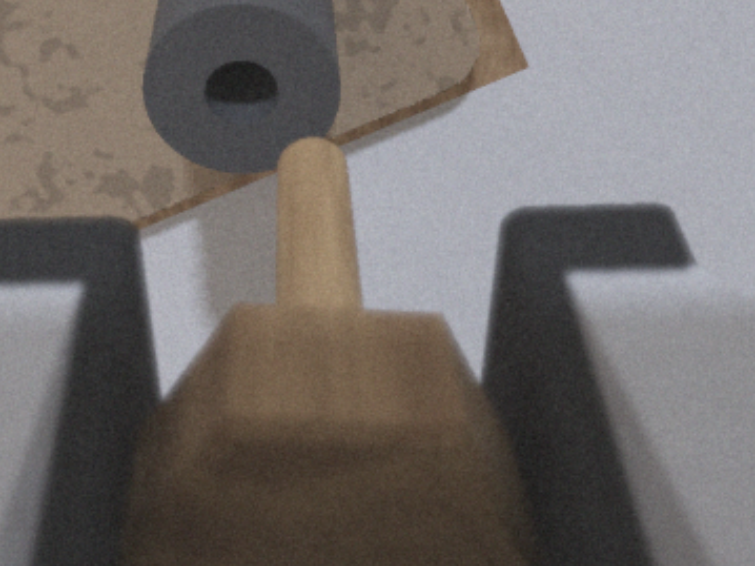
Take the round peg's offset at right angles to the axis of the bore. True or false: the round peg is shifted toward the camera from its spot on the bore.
True
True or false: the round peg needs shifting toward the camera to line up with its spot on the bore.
False
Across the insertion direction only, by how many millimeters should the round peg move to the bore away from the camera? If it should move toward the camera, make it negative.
+1.1 mm
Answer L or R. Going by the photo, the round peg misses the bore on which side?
R
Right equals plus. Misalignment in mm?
4.8 mm
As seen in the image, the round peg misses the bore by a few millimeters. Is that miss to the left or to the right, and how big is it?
To the right, 4.8 mm
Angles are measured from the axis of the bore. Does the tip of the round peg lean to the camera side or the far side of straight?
It leans to the far side, by 9°.
